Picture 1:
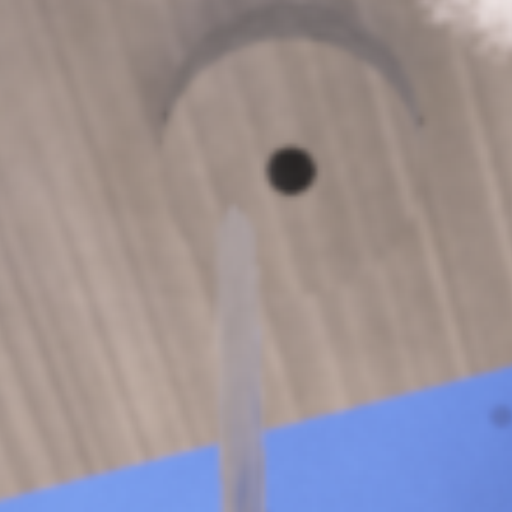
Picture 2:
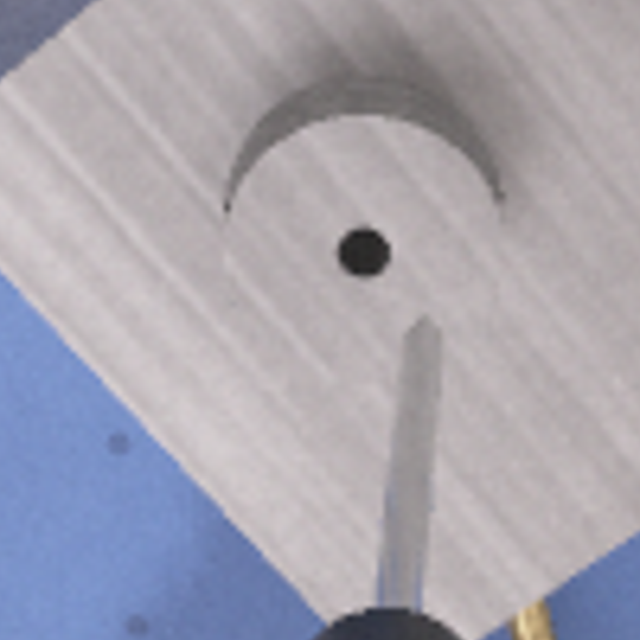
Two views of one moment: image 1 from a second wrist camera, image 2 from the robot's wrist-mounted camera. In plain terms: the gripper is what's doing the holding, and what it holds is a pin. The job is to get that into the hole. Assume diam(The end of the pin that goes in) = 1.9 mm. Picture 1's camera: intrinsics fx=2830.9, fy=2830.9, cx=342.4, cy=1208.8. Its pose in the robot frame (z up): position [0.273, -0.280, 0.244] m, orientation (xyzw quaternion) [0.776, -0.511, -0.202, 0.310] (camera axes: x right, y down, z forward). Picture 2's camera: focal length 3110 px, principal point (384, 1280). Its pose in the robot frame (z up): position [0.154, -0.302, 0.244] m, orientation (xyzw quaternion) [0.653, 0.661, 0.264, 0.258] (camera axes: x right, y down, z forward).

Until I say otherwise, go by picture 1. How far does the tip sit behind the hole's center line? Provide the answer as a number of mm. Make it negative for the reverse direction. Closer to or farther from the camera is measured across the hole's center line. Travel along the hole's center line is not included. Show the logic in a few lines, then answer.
Picture 1: tip at (235, 206), hole at (291, 171)
Picture 2: tip at (425, 315), hole at (363, 253)
Let g be the gap along the axis, d the offset away from picture 1's camera, and s the offset to the right in picture 1
s ≈ -2.7 mm
In picture 1 it looks 1.7 mm out along the axis: 0.4 g + 0.92 d + 0.02 s = 1.7
In picture 2 it looks 2.7 mm out along the axis: 0.42 g - 0.85 d + 0.31 s = 2.7
Solving: g = 6.5 mm, d = -0.9 mm
Final answer: -0.9
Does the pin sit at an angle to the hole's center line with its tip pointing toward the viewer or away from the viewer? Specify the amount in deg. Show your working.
If it were straight, the pin would be seen about 24° from end-on
It's seen about 27° from end-on
Its back end leans 27 - 24 = 3° away from the viewer, so its tip points toward the viewer
Final answer: Toward, 3°
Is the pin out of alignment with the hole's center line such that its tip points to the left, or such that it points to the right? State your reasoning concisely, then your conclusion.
Tip at (235, 206)
20 mm back along its center line: (241, 432)
If it were straight, that would be at (223, 409)
The difference has a component of 18.4 px to the right
At about 23.46 px/mm, that's 18.4 / 23.46 = 0.8 mm
Its back end leans asin(0.8 / 20) = 2° that way, so its tip points to the left
Final answer: Left
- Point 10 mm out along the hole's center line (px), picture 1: (288, 260)
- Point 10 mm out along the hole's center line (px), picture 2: (363, 354)
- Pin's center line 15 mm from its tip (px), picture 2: (410, 471)
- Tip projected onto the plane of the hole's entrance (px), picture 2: (423, 251)
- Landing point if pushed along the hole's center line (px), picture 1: (238, 150)
